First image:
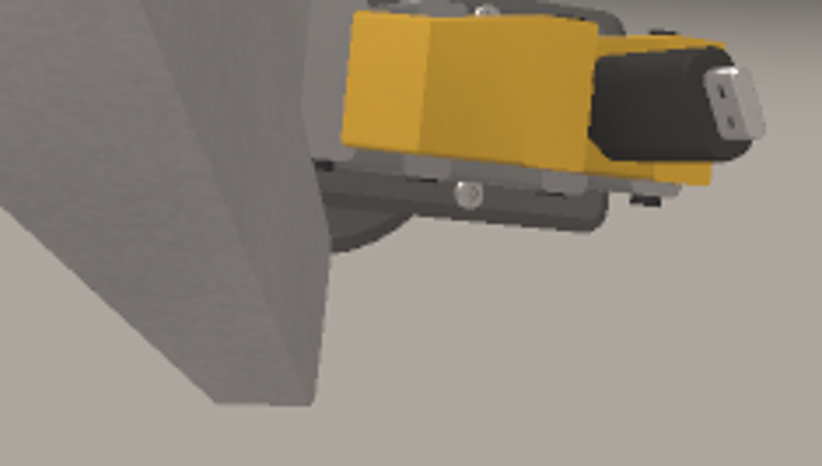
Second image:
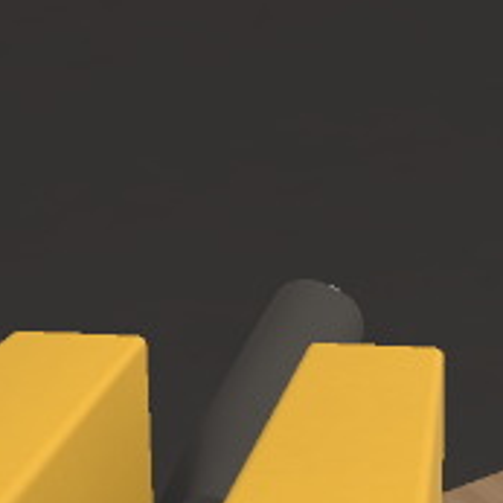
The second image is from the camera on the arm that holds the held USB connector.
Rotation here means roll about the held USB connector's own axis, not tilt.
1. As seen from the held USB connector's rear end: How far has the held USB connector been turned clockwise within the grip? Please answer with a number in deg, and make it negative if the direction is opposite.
25.5
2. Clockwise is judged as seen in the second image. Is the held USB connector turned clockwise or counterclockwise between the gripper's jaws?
clockwise
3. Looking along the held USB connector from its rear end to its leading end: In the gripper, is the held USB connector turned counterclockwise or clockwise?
clockwise
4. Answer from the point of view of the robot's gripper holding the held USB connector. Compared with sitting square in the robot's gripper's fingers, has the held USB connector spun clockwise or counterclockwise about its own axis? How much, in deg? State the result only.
clockwise, 25.5°
